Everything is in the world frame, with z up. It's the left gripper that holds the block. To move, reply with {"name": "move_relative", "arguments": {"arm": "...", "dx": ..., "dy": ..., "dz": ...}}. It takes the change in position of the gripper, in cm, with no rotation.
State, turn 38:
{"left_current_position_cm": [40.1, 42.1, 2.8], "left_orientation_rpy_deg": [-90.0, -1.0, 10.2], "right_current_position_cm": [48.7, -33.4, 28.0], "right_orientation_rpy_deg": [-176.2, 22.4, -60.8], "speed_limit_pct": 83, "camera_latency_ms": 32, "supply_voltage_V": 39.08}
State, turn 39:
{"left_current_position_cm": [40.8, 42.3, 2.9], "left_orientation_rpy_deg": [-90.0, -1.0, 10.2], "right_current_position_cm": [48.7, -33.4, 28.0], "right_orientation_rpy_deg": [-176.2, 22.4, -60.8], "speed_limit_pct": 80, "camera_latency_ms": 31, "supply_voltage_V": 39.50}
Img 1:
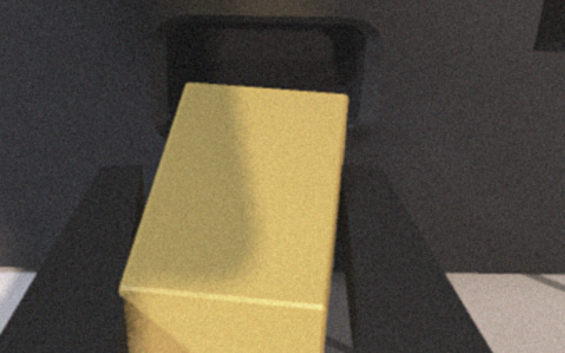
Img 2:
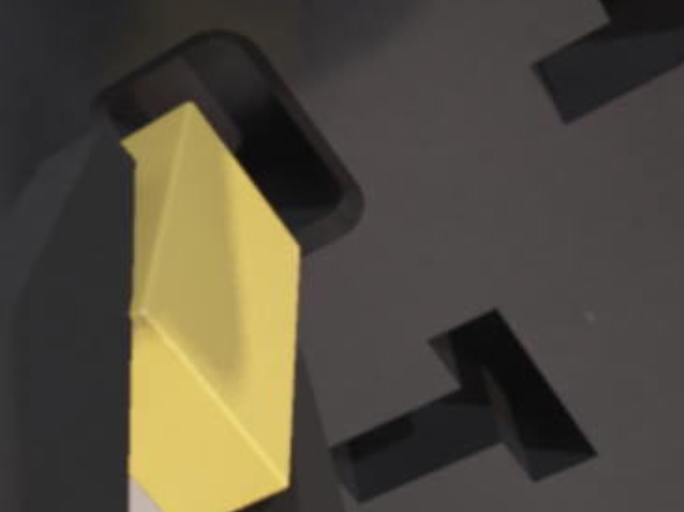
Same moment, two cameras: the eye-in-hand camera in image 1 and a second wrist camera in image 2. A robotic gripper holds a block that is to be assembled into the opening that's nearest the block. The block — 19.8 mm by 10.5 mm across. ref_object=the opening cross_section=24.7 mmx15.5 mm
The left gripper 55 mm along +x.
{"name": "move_relative", "arguments": {"arm": "left", "dx": 5.5, "dy": 0.0, "dz": 0.0}}
